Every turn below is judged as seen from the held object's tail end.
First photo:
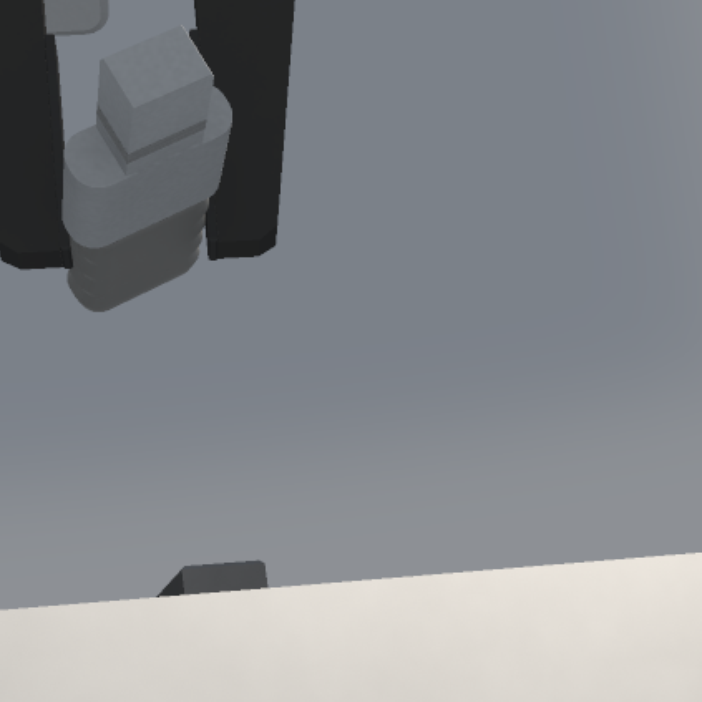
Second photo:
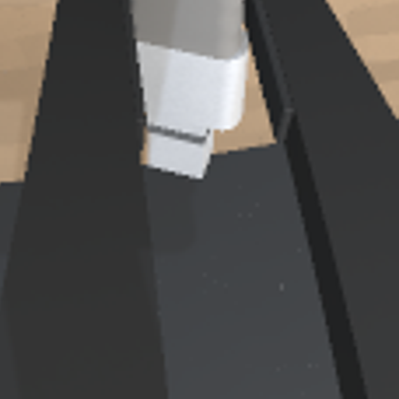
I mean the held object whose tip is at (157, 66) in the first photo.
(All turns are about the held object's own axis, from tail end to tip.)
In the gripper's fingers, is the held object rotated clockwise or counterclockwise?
Clockwise
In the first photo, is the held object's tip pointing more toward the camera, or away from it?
Toward
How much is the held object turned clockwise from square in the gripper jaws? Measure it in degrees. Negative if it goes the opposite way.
25.3
